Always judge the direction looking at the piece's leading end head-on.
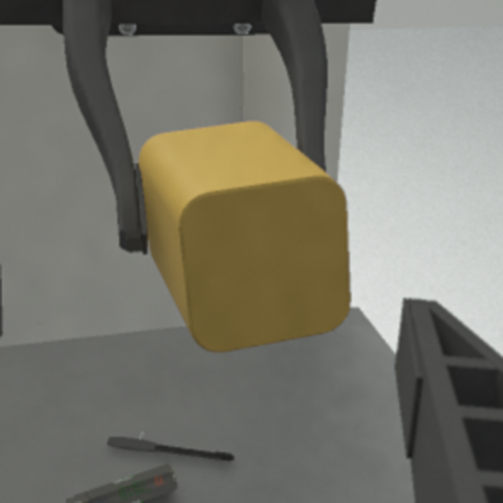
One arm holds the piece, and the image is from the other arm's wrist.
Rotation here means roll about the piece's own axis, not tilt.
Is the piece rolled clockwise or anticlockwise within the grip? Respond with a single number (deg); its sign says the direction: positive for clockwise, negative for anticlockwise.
-5.1
